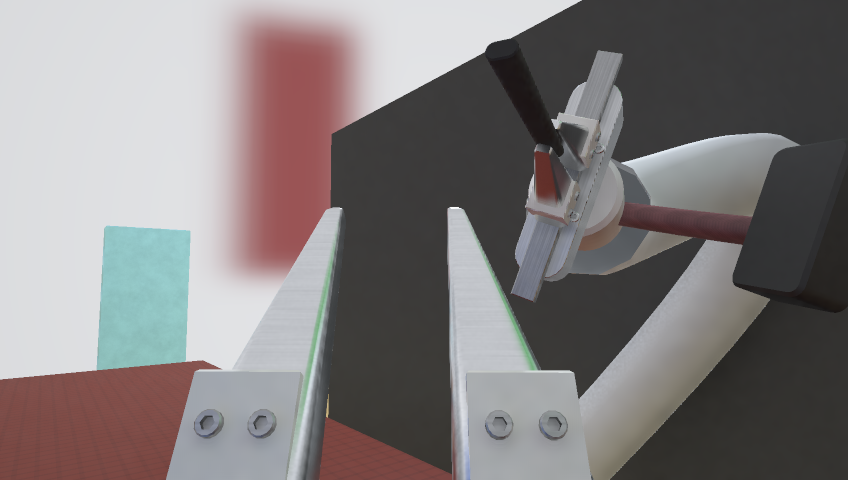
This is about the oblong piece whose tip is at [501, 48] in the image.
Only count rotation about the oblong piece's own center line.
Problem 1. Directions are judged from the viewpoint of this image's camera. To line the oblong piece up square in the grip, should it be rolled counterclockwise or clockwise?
clockwise

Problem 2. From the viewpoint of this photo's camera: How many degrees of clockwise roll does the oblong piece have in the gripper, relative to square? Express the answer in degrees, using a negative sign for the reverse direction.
-20.5

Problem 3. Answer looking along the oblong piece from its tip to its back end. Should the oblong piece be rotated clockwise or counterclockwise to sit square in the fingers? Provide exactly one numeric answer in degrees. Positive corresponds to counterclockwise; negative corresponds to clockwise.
-20.5
